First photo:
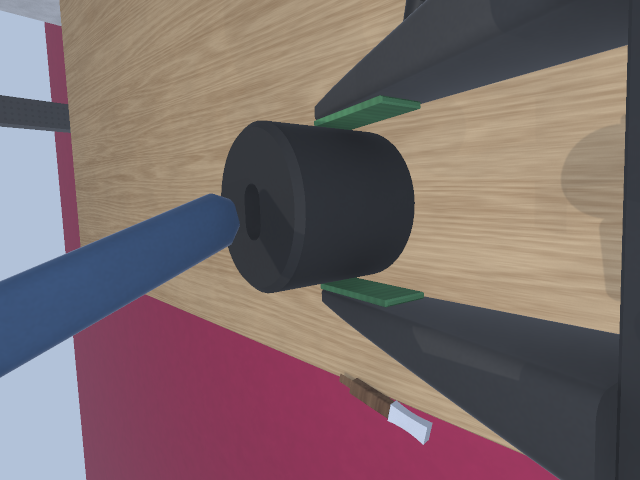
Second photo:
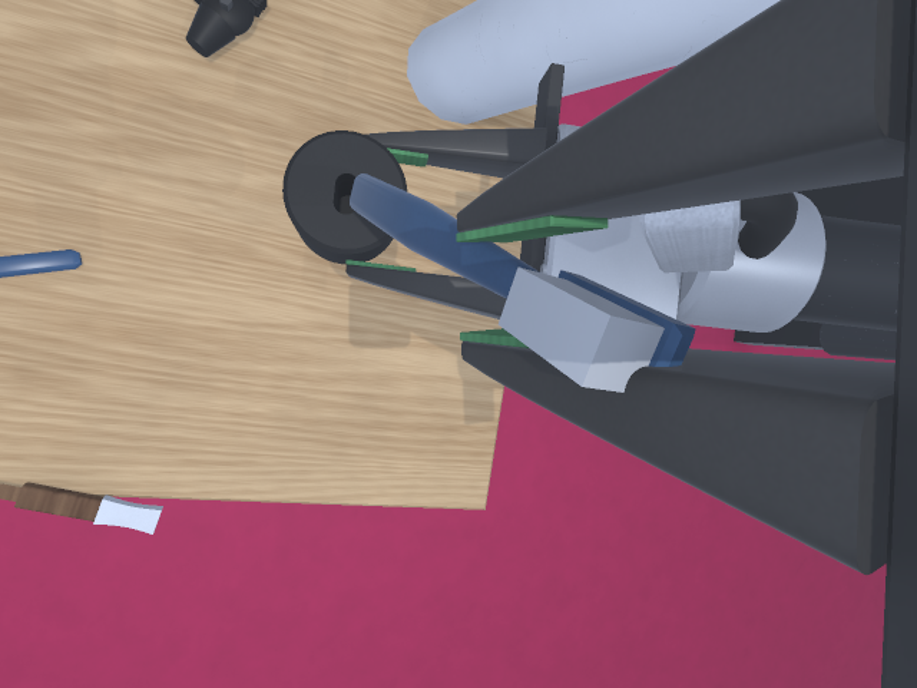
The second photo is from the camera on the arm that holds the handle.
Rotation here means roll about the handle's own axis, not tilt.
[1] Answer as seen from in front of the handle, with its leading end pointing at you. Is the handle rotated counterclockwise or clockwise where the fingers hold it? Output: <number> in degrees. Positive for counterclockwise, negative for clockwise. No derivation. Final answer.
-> 13.6
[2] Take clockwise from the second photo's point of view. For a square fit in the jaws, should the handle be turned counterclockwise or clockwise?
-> counterclockwise
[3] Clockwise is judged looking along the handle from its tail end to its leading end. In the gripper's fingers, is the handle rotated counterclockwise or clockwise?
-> clockwise
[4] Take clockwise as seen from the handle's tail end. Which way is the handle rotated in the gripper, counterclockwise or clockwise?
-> clockwise
